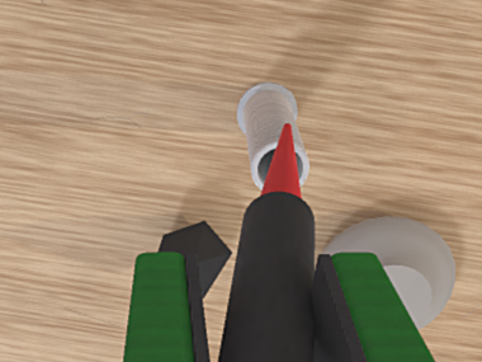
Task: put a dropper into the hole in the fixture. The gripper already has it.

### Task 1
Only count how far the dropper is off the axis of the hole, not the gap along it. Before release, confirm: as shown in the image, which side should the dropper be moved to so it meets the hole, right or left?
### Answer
Left
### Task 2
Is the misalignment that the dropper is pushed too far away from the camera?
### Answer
No
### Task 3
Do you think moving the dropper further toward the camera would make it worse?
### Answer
Yes
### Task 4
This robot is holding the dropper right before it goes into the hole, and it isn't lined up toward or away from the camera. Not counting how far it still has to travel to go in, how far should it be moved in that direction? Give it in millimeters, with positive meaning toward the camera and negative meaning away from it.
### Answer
-14.2 mm
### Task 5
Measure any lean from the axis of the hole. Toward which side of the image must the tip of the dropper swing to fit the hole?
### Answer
Left
